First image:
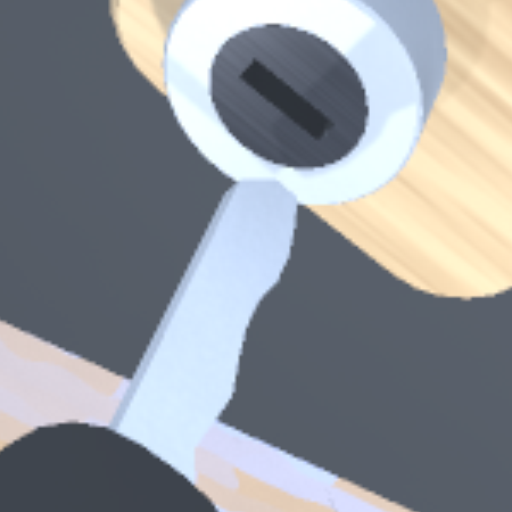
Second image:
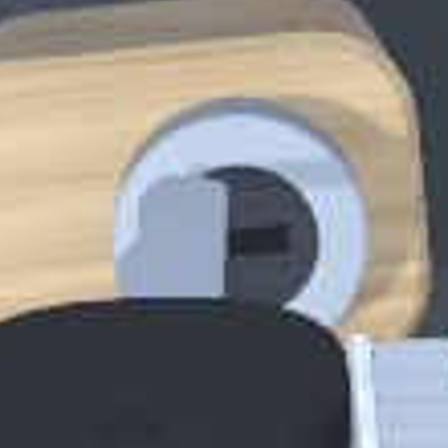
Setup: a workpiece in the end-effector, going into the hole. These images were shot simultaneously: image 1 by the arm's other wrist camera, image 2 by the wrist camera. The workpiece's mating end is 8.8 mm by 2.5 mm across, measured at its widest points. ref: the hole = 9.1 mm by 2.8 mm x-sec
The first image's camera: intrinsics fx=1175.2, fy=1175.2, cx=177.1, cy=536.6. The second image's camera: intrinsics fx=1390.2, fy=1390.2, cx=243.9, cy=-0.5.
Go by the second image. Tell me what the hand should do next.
Turn the workpiece 4° counterclockwise, as seen from its back end. Move the workpiece 5.8 mm right and 5.8 mm to the far side. Then slide it straight in.
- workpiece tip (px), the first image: (278, 194)
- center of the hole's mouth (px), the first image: (287, 100)
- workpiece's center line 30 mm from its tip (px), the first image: (162, 444)
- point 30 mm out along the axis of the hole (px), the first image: (160, 346)
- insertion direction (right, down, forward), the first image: [0.37, -0.80, 0.47]
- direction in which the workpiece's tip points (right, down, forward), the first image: [0.36, -0.81, 0.46]
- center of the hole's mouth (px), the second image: (239, 242)
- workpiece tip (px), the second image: (178, 188)
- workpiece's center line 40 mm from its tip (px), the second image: (145, 368)
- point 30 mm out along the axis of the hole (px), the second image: (243, 374)
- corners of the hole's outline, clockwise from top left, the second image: (189, 233), (287, 223), (289, 252), (192, 262)
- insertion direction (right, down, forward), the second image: [-0.01, -0.14, 0.99]
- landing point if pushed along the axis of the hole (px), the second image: (179, 179)
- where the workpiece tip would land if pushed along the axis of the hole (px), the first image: (289, 173)
